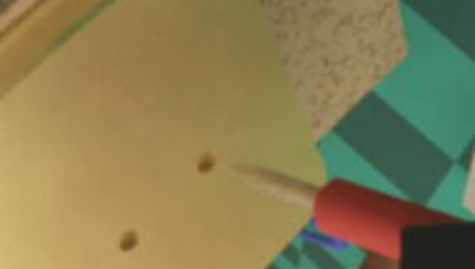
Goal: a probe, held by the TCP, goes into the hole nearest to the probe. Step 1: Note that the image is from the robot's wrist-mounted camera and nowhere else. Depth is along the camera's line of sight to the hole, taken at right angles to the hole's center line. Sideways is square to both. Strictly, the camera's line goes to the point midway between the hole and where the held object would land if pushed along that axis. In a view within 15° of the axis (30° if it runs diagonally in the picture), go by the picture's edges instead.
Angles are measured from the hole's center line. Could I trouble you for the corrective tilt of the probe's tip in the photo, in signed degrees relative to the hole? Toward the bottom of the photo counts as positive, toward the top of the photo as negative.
-12°

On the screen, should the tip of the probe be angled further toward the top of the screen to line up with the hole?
Yes

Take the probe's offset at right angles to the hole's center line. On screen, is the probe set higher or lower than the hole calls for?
higher

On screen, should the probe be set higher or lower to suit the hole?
lower

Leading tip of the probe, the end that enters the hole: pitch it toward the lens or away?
Away

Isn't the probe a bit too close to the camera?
Yes

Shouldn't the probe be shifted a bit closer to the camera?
No

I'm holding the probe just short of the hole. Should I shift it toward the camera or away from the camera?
I should shift it away from the camera.
